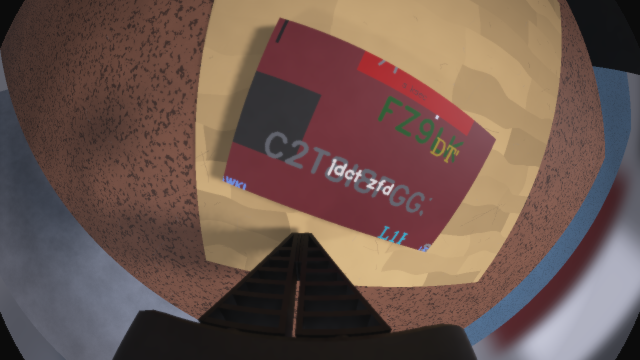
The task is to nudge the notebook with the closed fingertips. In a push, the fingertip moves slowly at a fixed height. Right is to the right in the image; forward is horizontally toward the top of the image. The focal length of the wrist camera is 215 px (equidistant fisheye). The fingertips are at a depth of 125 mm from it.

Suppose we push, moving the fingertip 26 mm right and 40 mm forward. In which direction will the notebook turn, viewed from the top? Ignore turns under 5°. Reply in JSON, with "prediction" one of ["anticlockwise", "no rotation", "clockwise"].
{"prediction": "no rotation"}

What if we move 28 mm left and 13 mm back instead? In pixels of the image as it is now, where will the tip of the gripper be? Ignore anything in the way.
[260, 256]
